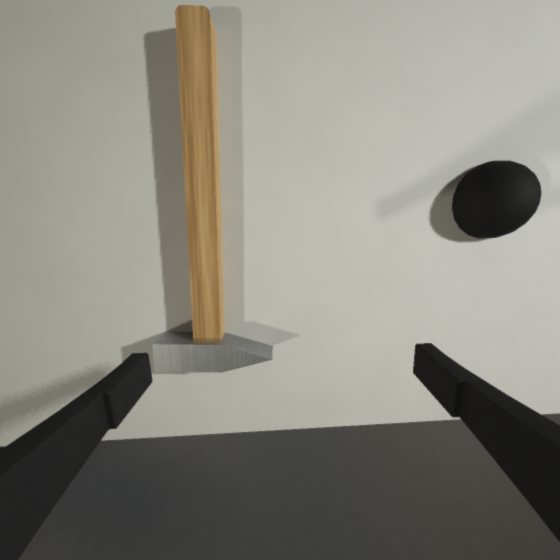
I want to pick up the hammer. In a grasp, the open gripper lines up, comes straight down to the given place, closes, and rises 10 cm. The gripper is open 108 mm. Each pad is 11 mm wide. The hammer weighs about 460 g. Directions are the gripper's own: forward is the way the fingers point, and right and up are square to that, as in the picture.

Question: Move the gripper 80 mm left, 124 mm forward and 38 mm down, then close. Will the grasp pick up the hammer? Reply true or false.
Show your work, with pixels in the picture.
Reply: Open fingertips: (131, 334) and (252, 330)
Their height above the table: 8 mm
Way in: clear.
The fingers overlap it by 18 mm from their tips.
Width at the pads: 56 mm
Once gripped, the pads press on it about 5° from head-on.
Weight: about 460 g
Center of mass: (205, 332), 11 mm horizontally from the middle of where it's gripped
The pads can hold that.
Answer: true

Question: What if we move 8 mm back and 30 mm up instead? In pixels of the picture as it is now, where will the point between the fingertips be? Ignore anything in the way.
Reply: (280, 298)

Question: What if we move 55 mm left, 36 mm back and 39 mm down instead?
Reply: (112, 542)
